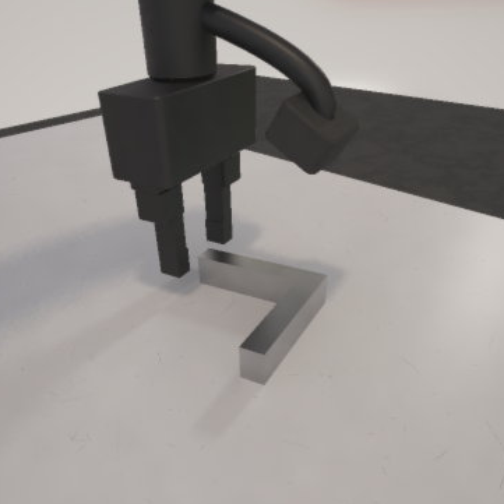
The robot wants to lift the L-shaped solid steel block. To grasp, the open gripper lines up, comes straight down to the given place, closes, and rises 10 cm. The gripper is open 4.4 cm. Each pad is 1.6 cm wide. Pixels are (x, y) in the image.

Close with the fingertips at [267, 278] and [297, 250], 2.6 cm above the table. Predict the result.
The fingers miss it, and close on air.
